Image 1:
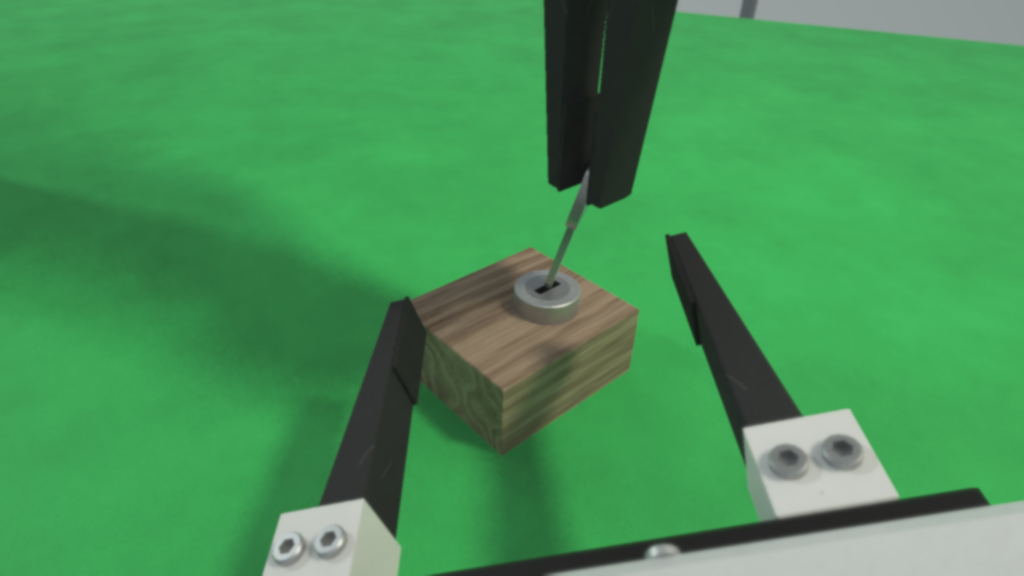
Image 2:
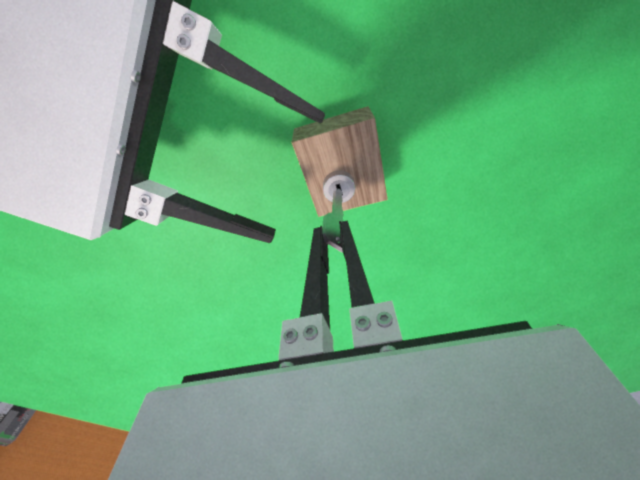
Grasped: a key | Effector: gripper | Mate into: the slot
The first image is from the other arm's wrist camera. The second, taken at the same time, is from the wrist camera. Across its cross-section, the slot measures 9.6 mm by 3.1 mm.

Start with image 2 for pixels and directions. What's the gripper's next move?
Swing the key's tail end 8 degrees right and 14 degrees toward the camera, pivoting on its tip. Turn it 31 degrees clockwise, as seen from its tail end. Then push it straight in.
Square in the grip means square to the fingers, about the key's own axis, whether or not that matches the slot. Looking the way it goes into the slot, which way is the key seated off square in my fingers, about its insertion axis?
Counterclockwise
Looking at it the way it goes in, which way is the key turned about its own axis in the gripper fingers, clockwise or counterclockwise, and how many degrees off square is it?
32° counterclockwise
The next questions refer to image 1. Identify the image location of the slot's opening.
(547, 287)
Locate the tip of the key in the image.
(548, 285)
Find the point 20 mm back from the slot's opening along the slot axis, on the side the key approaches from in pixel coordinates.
(551, 233)
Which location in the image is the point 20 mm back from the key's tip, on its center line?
(569, 233)
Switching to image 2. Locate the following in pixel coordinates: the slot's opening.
(339, 189)
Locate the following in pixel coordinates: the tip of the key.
(339, 190)
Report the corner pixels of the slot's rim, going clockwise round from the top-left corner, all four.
(335, 184), (339, 183), (343, 195), (338, 196)
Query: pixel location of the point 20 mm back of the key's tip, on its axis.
(338, 213)
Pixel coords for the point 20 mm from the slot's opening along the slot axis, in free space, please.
(341, 206)
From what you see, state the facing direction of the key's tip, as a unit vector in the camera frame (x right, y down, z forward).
[0.08, -0.80, 0.59]
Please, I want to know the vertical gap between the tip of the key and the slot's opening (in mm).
0.6
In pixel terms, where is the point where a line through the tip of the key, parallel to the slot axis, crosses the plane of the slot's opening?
(339, 190)
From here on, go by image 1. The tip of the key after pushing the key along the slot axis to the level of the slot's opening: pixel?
(548, 286)
